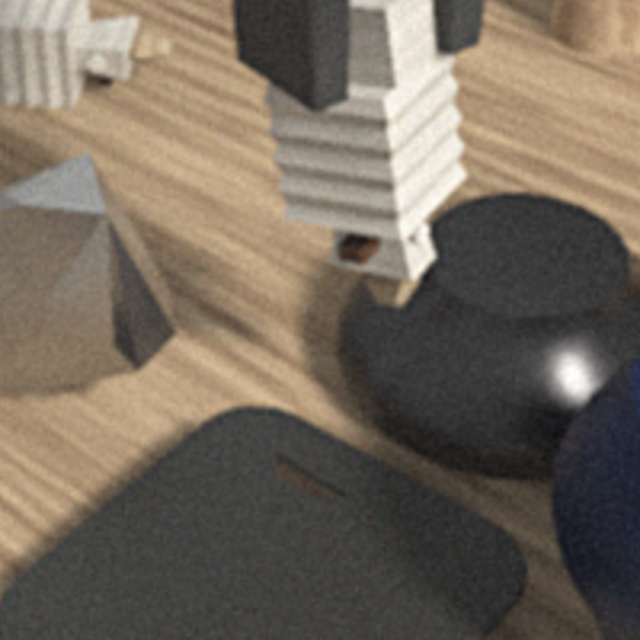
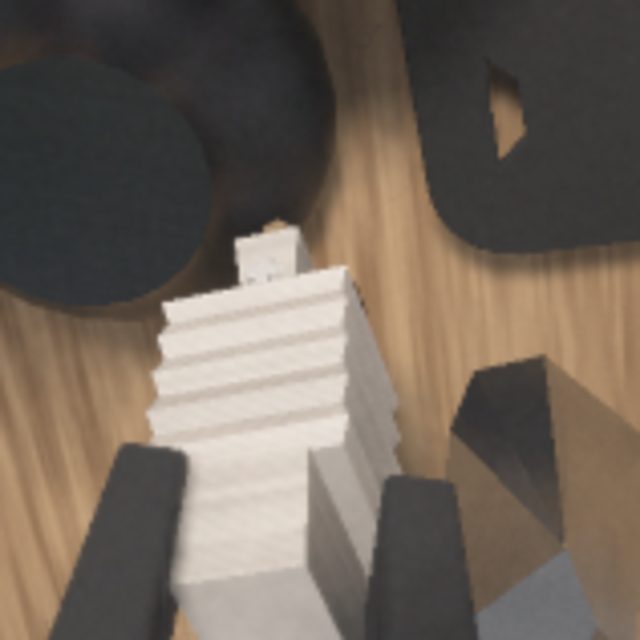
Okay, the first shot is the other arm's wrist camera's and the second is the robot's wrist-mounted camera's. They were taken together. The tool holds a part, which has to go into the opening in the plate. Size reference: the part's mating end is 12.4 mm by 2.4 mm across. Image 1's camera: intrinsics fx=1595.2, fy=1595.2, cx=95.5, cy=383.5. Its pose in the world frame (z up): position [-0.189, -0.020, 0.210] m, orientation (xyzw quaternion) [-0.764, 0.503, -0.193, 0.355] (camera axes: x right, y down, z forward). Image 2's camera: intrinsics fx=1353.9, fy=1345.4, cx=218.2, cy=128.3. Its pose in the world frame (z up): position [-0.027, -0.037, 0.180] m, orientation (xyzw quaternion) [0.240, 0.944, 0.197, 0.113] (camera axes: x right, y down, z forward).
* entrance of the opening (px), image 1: (303, 478)
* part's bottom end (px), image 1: (387, 303)
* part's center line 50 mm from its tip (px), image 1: (354, 44)
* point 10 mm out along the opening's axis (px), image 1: (305, 437)
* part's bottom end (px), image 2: (288, 233)
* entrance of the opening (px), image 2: (507, 112)
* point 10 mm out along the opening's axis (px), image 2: (513, 144)
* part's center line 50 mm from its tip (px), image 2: (275, 554)
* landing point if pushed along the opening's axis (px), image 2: (296, 174)
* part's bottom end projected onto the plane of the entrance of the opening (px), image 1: (382, 375)

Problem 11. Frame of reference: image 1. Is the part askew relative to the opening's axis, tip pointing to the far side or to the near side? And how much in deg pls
near side, 6°

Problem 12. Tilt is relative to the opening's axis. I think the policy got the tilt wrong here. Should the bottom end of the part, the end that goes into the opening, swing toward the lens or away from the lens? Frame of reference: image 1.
away

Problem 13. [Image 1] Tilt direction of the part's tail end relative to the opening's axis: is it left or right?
left

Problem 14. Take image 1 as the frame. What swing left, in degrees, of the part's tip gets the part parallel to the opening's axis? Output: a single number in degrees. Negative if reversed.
10

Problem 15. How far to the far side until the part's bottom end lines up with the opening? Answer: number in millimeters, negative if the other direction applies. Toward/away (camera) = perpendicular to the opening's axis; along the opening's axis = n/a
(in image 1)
-28

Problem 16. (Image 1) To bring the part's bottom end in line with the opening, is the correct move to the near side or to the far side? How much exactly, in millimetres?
near side, 28 mm
